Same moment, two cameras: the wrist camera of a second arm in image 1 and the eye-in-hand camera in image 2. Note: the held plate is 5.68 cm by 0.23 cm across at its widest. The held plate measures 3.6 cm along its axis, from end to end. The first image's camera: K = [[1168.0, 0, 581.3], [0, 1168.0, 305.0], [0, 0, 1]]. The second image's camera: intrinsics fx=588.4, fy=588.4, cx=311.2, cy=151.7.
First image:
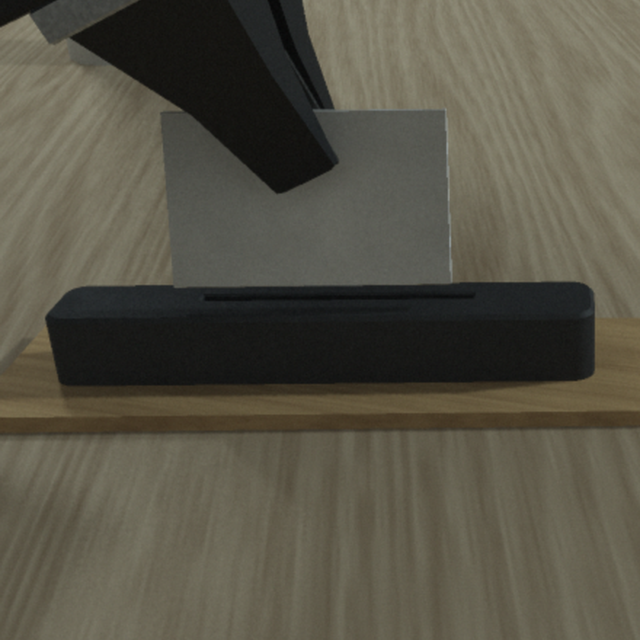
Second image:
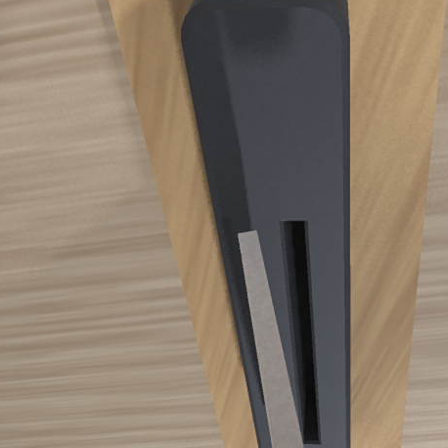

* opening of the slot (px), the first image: (338, 296)
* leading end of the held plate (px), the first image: (313, 285)
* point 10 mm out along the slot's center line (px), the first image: (333, 252)
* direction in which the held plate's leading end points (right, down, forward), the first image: [0.01, 0.98, 0.19]
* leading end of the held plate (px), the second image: (267, 367)
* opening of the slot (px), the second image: (304, 353)
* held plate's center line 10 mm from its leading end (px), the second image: (278, 430)
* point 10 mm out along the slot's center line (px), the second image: (301, 412)
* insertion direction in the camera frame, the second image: [0.02, -0.60, 0.80]
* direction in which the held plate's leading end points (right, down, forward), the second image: [-0.22, -0.58, 0.79]
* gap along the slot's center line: 4.9 mm
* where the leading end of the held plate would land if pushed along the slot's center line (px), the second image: (269, 339)
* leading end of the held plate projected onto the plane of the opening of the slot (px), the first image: (316, 306)
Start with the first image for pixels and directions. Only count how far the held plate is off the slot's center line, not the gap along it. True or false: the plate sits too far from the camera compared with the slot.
False
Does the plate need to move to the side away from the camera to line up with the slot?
Yes
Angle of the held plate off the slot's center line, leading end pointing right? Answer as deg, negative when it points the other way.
-3
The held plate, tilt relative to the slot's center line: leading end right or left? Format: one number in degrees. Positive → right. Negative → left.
-3
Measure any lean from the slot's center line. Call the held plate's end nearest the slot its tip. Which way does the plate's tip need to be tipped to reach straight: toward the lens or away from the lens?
Away from the lens, by 14°.
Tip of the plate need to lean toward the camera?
No
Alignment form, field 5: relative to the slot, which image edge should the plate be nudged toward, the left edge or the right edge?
Right edge
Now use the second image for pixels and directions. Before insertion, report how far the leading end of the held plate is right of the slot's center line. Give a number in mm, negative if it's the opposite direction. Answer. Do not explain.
-5.6
